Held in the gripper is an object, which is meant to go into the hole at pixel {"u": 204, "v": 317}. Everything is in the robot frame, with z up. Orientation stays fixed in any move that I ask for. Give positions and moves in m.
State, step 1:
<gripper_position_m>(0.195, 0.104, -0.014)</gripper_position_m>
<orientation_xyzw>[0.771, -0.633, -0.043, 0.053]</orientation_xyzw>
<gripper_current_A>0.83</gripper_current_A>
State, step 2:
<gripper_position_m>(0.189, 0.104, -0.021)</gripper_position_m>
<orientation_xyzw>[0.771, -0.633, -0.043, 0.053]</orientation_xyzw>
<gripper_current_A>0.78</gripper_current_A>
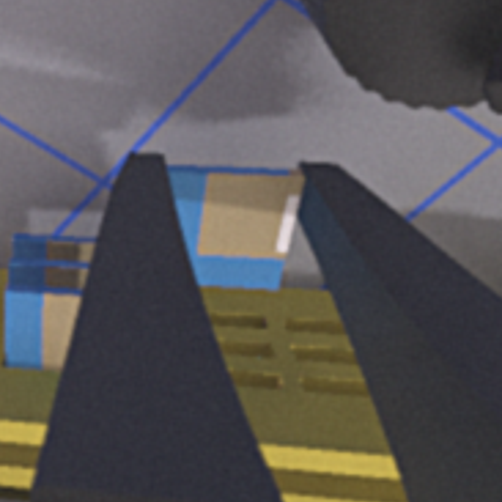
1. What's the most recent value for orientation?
[0.771, -0.633, -0.043, 0.053]
